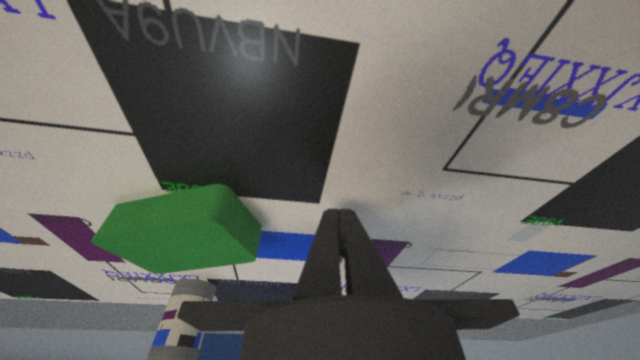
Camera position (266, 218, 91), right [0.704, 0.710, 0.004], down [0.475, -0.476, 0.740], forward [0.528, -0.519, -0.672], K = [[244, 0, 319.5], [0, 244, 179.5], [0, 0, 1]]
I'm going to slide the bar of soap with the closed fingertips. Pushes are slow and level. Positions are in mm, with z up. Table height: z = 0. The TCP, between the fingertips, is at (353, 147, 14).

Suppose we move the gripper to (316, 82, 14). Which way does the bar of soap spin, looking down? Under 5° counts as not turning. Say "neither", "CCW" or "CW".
neither
